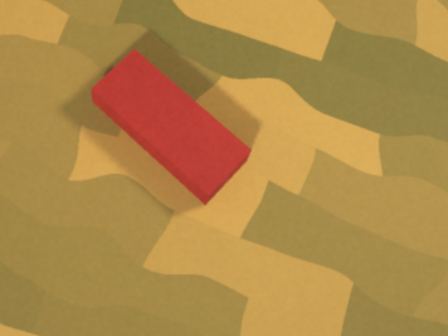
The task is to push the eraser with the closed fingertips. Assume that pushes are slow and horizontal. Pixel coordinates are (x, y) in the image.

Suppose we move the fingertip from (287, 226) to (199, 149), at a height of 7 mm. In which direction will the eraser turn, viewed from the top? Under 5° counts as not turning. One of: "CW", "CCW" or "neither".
neither
